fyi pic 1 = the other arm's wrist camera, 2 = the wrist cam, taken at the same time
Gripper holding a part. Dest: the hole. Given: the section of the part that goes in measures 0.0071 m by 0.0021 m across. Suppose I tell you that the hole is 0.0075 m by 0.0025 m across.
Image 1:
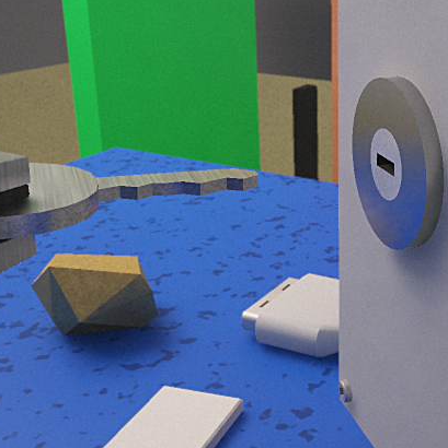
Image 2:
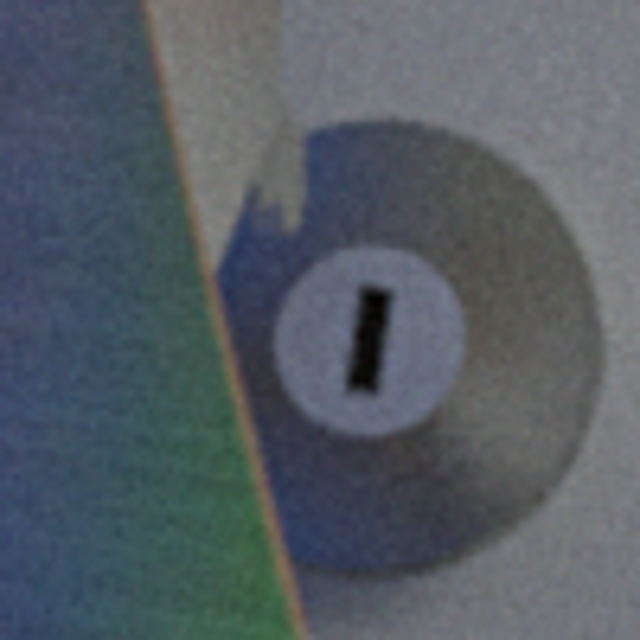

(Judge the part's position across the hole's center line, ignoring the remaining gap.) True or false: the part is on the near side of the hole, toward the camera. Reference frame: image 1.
False
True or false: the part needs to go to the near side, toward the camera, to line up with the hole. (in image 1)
True
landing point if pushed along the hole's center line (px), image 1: (380, 163)
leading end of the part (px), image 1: (256, 178)
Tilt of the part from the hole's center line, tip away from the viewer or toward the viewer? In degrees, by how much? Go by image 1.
1 deg away
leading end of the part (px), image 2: (286, 203)
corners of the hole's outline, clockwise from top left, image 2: (359, 284), (395, 288), (379, 396), (343, 392)
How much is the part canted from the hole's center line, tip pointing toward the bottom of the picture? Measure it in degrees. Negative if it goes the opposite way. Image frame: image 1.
3
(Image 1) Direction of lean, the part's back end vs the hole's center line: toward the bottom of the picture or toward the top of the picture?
up
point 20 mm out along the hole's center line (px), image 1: (277, 177)
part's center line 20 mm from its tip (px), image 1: (130, 188)
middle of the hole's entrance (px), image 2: (369, 340)
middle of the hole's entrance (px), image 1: (385, 164)
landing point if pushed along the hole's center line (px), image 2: (366, 305)
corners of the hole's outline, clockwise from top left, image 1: (377, 152), (394, 163), (394, 176), (376, 165)
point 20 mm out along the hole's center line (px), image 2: (300, 256)
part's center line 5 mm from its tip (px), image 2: (269, 177)
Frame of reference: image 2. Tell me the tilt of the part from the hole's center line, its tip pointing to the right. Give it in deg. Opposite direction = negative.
-3
